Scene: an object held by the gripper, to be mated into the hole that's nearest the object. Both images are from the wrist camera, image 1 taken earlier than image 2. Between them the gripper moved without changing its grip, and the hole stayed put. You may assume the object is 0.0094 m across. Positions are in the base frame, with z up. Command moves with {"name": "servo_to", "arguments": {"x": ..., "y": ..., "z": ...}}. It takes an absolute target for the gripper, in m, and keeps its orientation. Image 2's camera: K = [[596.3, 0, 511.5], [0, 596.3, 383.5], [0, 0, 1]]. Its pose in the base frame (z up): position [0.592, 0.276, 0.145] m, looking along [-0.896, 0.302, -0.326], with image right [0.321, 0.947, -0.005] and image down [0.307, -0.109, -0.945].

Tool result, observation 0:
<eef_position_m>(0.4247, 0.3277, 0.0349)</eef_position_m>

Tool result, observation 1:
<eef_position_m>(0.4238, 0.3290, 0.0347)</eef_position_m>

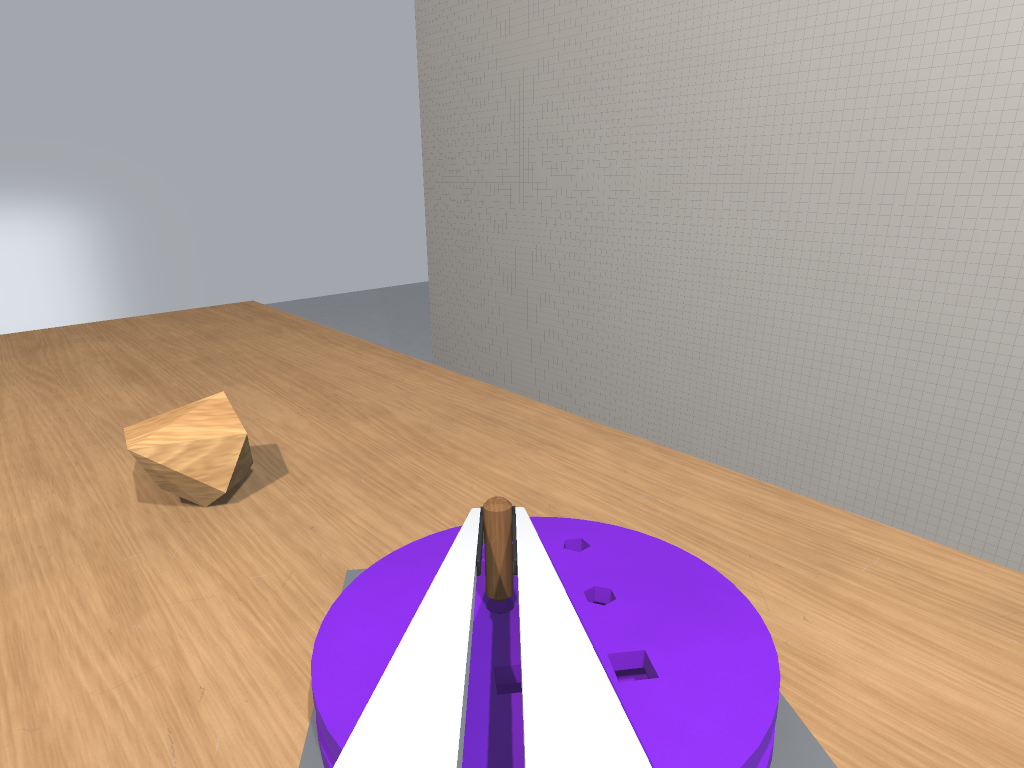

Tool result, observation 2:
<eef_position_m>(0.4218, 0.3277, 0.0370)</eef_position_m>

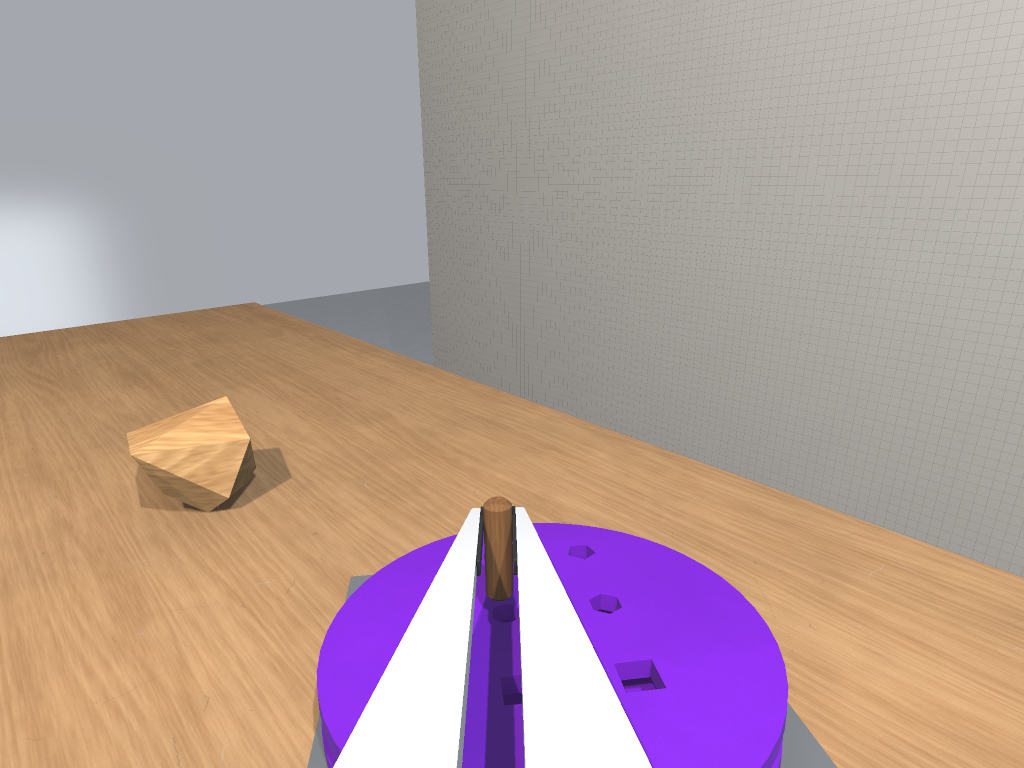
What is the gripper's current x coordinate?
0.4218 m
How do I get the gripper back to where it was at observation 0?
{"name": "servo_to", "arguments": {"x": 0.4247, "y": 0.3277, "z": 0.0349}}
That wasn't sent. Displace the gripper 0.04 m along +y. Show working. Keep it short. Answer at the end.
Now at (0.4218, 0.3277, 0.0370)
Move by (0.0000, 0.0400, 0.0000)
x: 0.4218 + 0.0000 = 0.4218
y: 0.3277 + 0.0400 = 0.3677
z: 0.0370 + 0.0000 = 0.0370
Answer: {"name": "servo_to", "arguments": {"x": 0.4218, "y": 0.3677, "z": 0.0370}}
